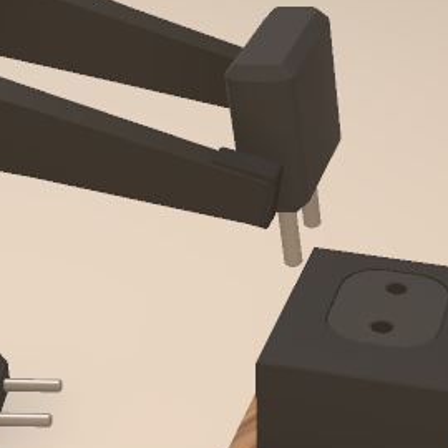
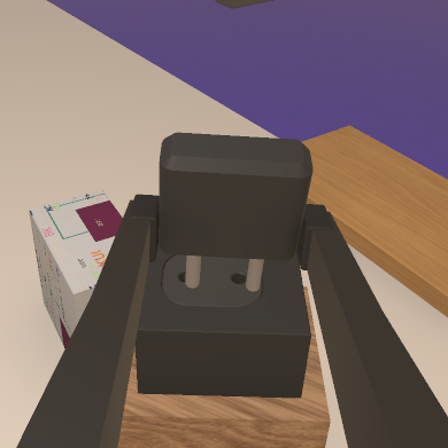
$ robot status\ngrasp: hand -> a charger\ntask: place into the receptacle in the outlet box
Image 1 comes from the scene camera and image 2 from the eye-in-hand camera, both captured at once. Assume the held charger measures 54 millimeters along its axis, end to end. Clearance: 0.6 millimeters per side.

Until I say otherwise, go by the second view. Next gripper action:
Tilt the charger's back end 2 deg left and 6 deg away from the camera, pivoting on its tip. Move the charger 3.5 mm left and 21.8 mm away from the camera. Then guide it straight in.
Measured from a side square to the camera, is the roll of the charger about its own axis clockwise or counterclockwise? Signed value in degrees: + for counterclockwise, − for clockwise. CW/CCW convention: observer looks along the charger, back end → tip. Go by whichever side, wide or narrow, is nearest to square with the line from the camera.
+4
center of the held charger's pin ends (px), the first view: (303, 243)
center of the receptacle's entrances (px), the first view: (389, 306)
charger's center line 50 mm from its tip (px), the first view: (279, 51)
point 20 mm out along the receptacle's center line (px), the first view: (393, 237)
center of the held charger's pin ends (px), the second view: (222, 285)
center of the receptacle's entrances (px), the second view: (212, 277)
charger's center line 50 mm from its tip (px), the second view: (235, 159)
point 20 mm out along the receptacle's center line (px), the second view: (214, 233)
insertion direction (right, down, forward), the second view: [-0.03, 0.85, 0.53]
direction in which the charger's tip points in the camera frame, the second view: [-0.06, 0.78, 0.62]
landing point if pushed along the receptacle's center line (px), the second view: (220, 322)
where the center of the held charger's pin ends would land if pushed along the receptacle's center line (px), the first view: (302, 300)
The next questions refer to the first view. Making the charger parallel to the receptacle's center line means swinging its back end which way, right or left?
right
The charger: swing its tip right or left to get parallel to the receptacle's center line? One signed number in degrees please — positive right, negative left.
-7
